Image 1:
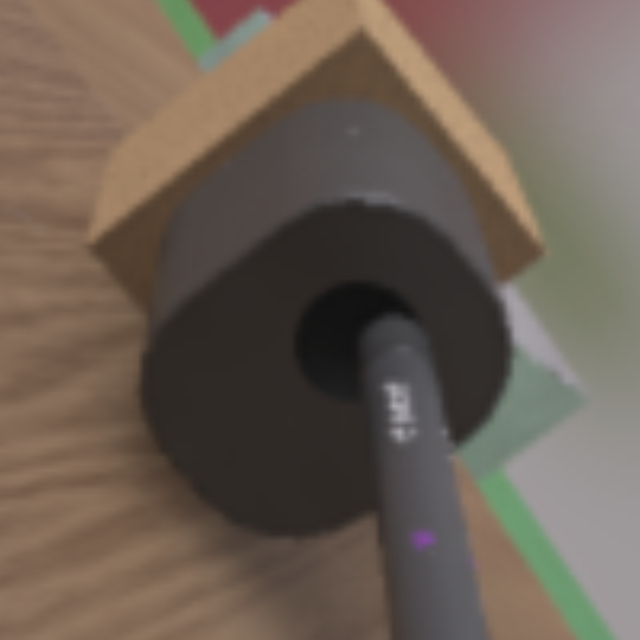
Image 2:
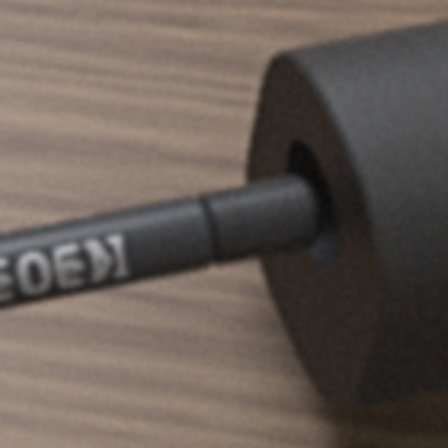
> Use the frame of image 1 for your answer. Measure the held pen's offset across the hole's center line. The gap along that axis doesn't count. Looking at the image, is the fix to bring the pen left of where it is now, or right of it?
The fix is to bring it left.
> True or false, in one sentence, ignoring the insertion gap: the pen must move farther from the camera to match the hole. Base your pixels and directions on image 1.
False, it must not move farther from the camera.
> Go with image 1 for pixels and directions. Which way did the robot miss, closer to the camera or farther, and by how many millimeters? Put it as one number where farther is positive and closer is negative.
+0.6 mm
